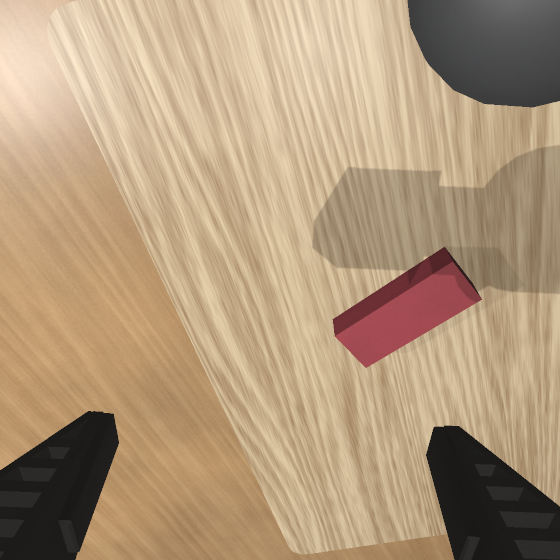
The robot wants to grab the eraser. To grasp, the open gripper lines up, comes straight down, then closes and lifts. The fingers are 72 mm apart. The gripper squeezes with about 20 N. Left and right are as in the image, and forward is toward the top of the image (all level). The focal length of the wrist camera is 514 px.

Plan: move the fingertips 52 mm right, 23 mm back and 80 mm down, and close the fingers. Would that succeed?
Yes.

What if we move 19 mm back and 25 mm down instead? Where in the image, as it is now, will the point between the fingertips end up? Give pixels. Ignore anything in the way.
[276, 411]

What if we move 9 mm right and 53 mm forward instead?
[324, 227]

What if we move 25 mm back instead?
[273, 501]

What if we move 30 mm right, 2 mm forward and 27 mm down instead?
[387, 353]

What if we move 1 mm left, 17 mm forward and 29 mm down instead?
[273, 301]

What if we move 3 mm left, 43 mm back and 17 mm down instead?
[265, 488]

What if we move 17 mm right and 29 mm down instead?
[335, 352]
